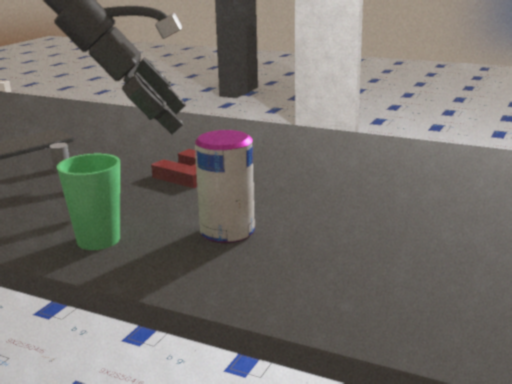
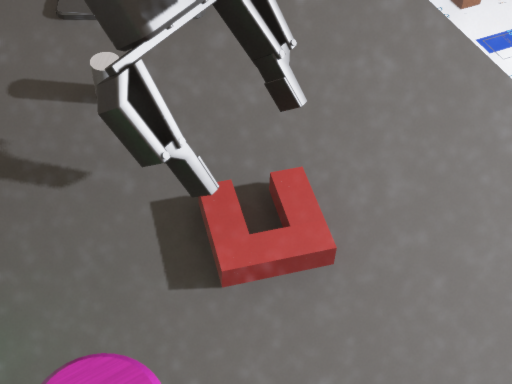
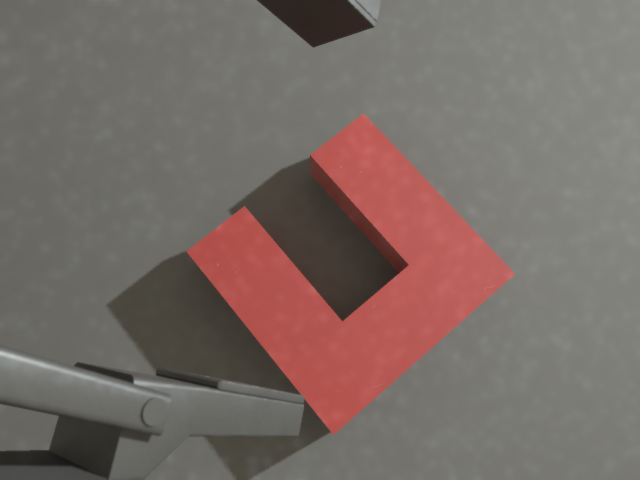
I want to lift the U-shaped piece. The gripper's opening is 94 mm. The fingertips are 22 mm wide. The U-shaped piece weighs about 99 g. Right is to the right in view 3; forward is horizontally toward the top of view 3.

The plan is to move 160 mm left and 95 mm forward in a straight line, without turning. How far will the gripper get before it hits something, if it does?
All the way
